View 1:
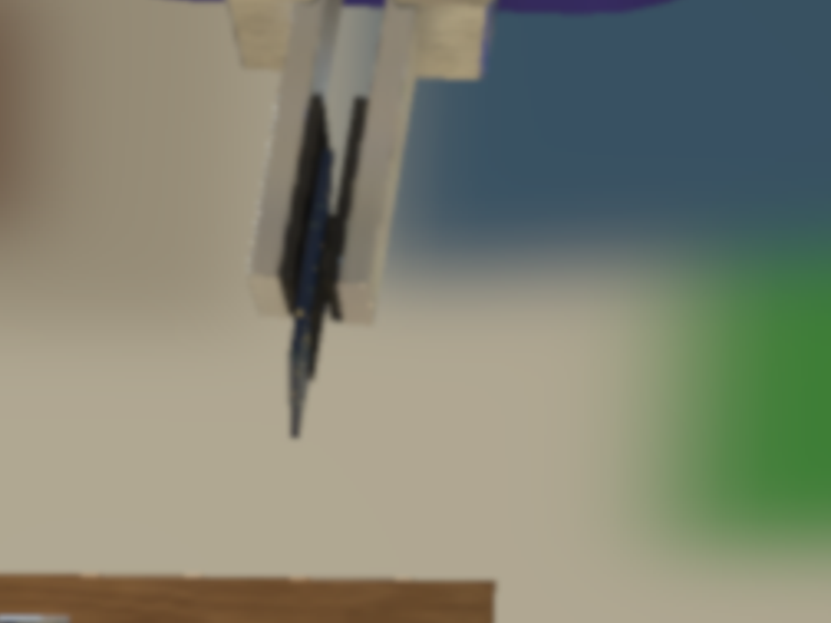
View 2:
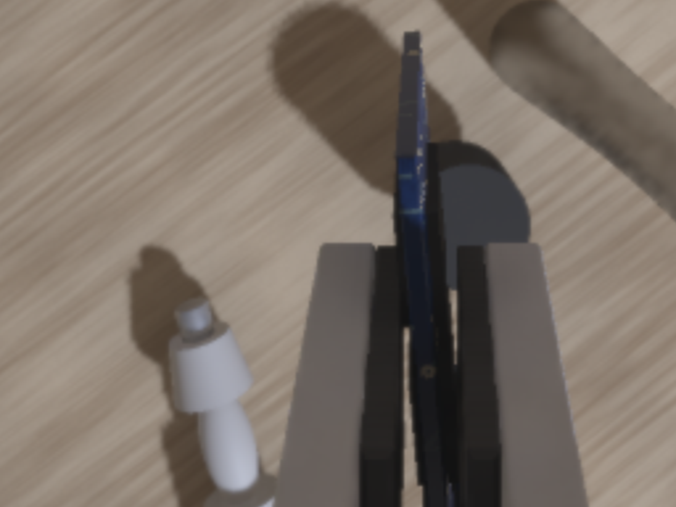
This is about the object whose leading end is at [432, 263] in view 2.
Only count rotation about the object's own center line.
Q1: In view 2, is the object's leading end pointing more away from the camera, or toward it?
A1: Away

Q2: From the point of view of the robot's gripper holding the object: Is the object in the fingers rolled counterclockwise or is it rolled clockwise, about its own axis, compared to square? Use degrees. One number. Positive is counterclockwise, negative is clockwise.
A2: +5
